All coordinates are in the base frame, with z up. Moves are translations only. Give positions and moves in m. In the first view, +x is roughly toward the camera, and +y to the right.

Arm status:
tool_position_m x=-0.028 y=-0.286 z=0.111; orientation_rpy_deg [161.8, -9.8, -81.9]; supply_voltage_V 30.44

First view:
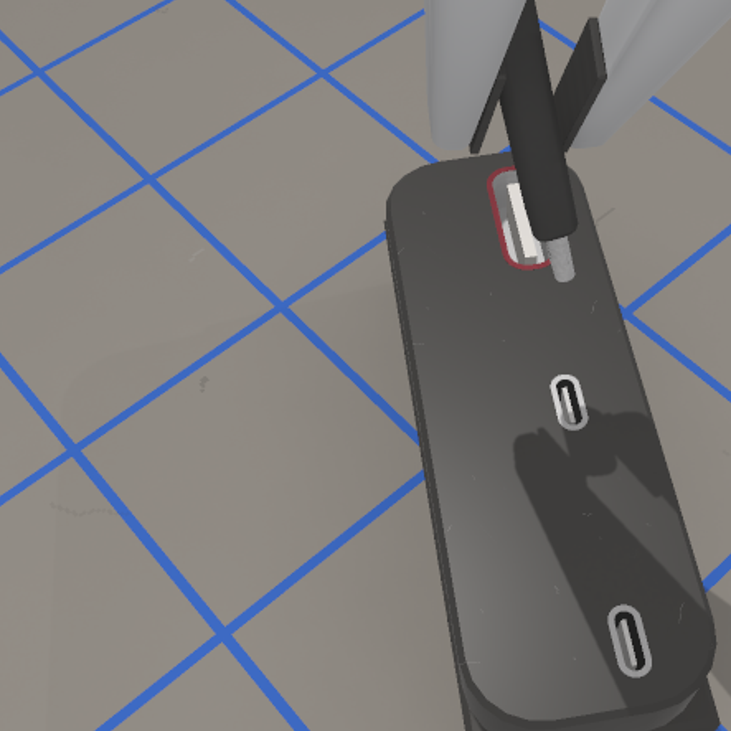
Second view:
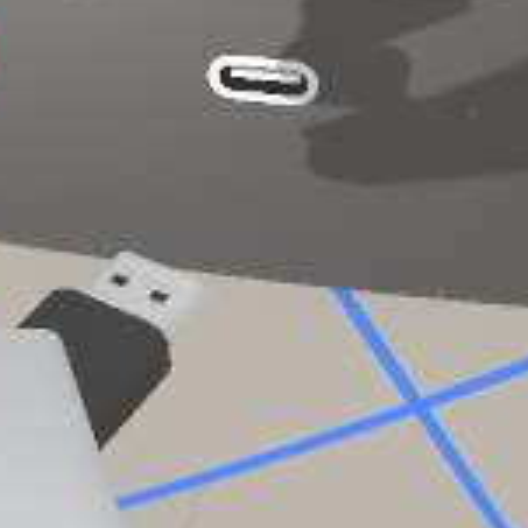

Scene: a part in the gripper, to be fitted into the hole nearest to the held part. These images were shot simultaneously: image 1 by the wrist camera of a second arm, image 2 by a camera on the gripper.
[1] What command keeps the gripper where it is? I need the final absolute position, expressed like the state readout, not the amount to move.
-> x=-0.028 y=-0.286 z=0.111

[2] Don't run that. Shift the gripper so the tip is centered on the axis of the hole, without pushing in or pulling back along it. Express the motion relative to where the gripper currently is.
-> x=0.002 y=0.003 z=0.000
